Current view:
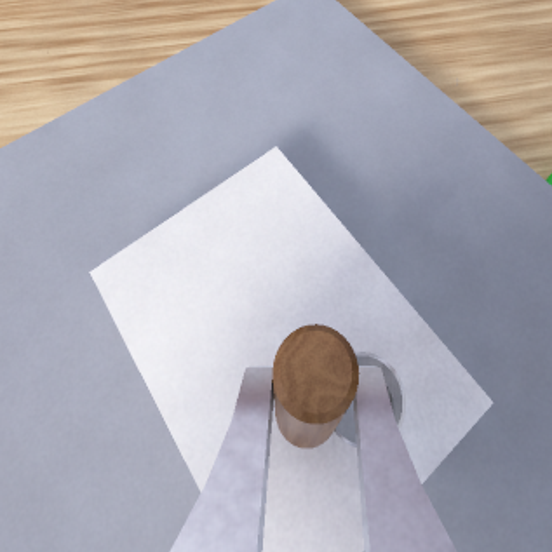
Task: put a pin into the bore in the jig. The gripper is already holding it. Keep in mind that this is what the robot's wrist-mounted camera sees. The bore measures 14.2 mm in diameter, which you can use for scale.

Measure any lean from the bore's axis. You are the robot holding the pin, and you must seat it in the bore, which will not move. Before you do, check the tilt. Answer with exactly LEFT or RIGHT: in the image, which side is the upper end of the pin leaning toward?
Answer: RIGHT
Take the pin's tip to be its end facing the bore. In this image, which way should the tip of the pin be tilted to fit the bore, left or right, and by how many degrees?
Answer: Right, 2.5 degrees
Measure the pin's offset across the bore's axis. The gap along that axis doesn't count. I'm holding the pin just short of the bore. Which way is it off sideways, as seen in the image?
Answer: Left.
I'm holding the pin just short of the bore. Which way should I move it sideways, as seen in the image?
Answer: Right.
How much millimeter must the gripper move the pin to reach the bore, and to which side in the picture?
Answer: 10.8 mm to the right
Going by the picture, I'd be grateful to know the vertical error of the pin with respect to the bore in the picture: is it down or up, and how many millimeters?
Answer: Down, 1.8 mm
